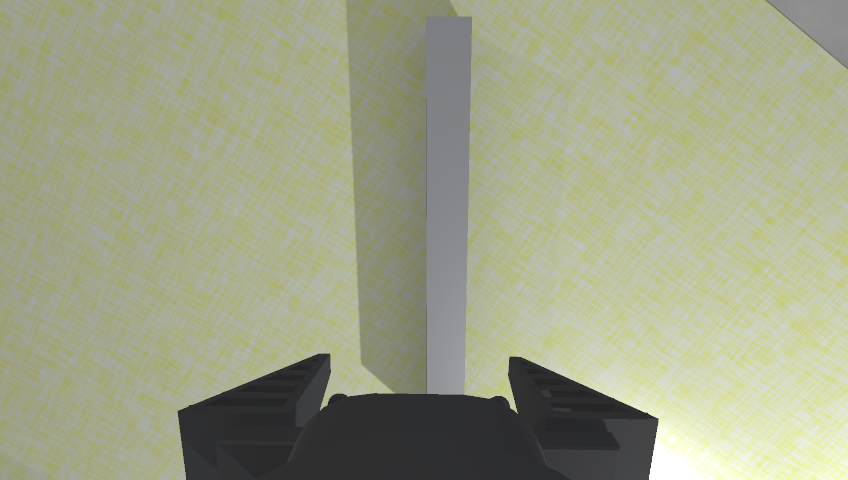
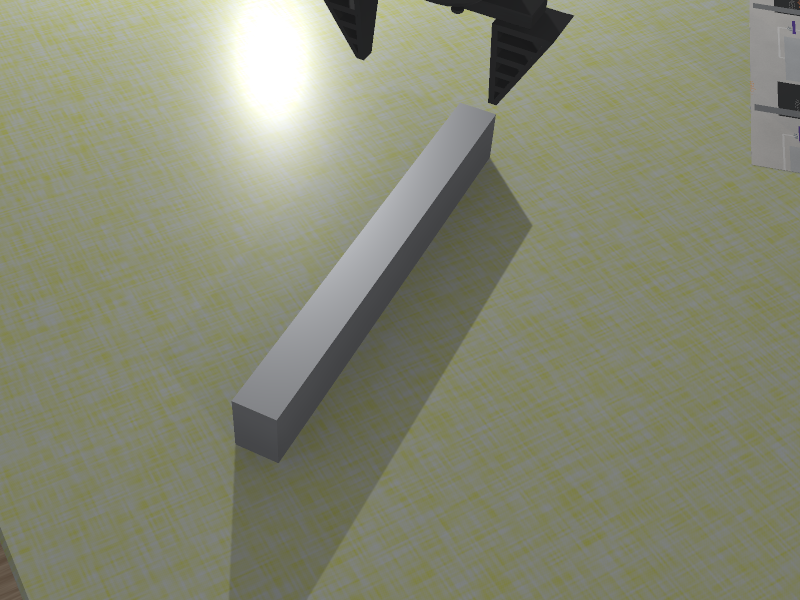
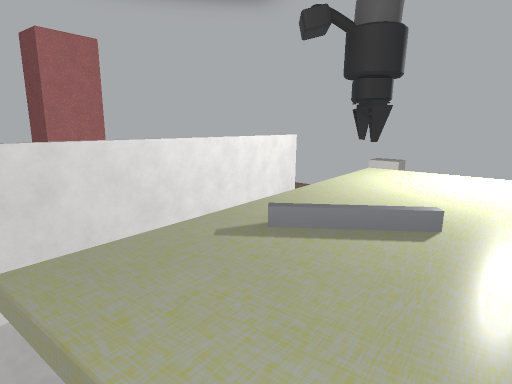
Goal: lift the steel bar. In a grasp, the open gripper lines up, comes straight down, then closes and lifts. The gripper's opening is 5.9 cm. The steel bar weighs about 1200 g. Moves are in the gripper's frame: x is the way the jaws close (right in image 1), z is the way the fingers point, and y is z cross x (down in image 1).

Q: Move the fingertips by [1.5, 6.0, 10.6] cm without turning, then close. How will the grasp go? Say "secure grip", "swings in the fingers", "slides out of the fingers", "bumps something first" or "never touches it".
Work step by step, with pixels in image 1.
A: Open fingertips: [395, 364] and [492, 366]
Their height above the table: 1.7 cm
Way in: clear.
The fingers overlap it by 1.3 cm from their tips.
Width at the pads: 2.1 cm
Once gripped, the pads press on it head-on.
Weight: about 1200 g
Center of mass: [445, 253], 6.9 cm horizontally from the middle of where it's gripped
That's more twist than the pads can resist.
Answer: swings in the fingers

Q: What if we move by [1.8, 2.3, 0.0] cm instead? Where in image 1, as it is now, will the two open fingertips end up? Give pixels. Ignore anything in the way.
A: [385, 424] and [556, 427]

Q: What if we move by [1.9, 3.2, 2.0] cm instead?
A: [393, 411] and [543, 414]

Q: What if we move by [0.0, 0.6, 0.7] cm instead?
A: [335, 369] and [503, 371]
